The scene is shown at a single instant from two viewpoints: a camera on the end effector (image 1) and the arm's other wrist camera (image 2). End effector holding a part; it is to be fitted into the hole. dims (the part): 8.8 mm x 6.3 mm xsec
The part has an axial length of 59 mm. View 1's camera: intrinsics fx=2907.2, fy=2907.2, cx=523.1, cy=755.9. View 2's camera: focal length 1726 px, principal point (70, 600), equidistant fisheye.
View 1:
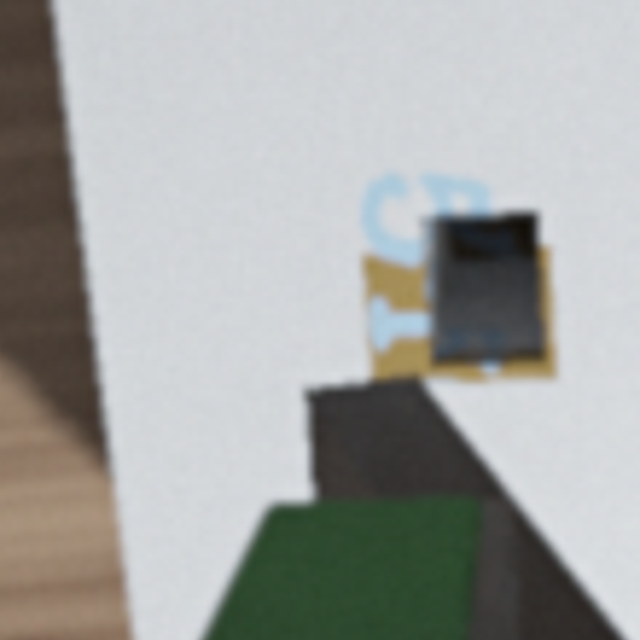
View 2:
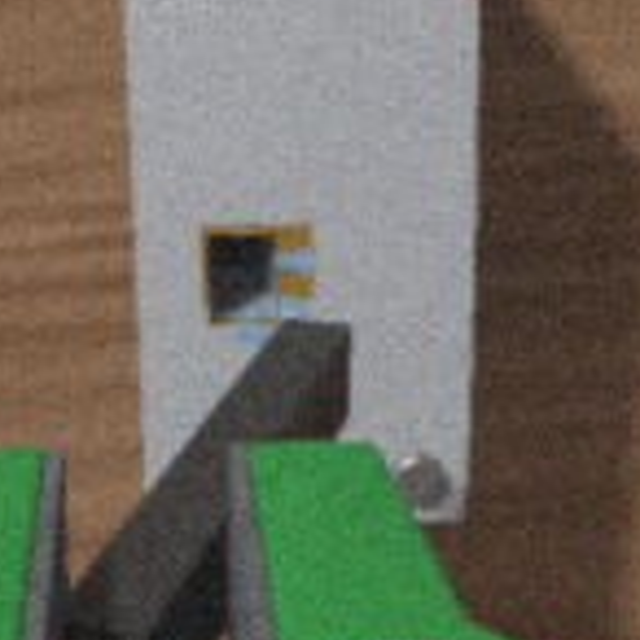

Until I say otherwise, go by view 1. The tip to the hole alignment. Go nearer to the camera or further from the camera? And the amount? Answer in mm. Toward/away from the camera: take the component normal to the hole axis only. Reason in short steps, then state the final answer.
View 1: tip at (365, 458), hole at (484, 289)
View 2: tip at (317, 367), hole at (242, 279)
Let g be the gap along the axis, d the offset away from view 1's camera, and s the offset to the right in view 1
s ≈ -4.9 mm
In view 1 it looks 9.8 mm out along the axis: 0.31 g + 0.95 d + 0.04 s = 9.8
In view 2 it looks 9.0 mm out along the axis: 0.29 g - 0.87 d - 0.39 s = 9.0
Solving: g = 28.3 mm, d = 1.3 mm
Answer: Nearer, 1.3 mm
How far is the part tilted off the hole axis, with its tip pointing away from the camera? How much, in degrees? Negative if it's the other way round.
4
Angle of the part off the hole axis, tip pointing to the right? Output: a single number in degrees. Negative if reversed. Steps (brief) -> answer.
Tip at (365, 458)
10 mm back along its center line: (411, 524)
If it were straight, that would be at (349, 530)
The difference has a component of 59.9 px to the right
At about 19.76 px/mm, that's 59.9 / 19.76 = 3.0 mm
Its tail end leans asin(3.0 / 10) = 17° that way, so its tip points to the left
Answer: -17
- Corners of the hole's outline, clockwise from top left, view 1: (419, 214), (539, 209), (547, 363), (430, 368)
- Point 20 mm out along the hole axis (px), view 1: (467, 401)
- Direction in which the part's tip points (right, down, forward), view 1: [-0.28, -0.43, 0.86]
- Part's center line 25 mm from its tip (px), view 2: (246, 473)
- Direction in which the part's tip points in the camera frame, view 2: [0.34, -0.44, 0.83]
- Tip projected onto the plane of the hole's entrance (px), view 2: (290, 278)
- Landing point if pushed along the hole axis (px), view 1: (402, 294)
